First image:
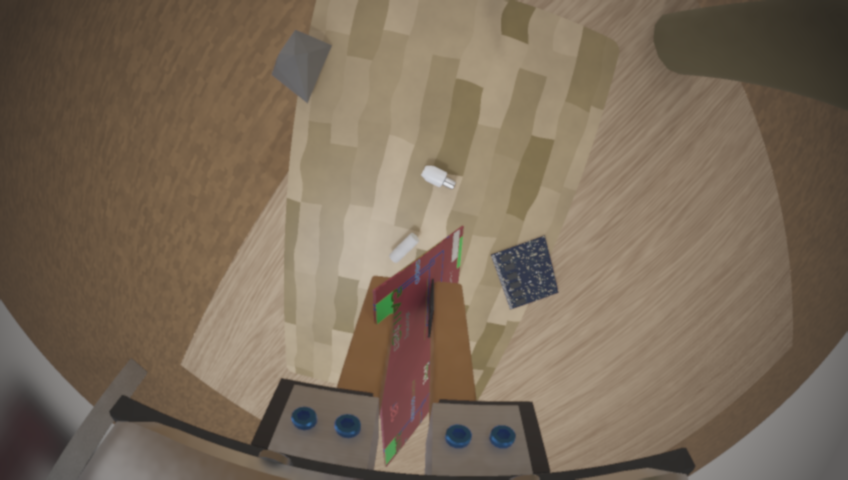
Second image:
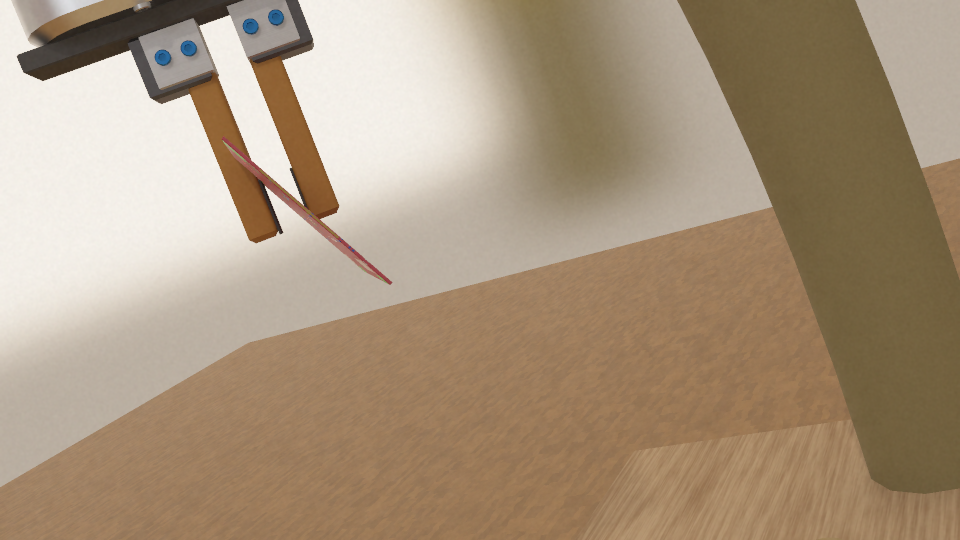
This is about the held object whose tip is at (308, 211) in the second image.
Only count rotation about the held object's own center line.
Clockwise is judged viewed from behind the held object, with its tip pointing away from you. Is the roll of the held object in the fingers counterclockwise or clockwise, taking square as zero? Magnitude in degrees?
Clockwise, 28°
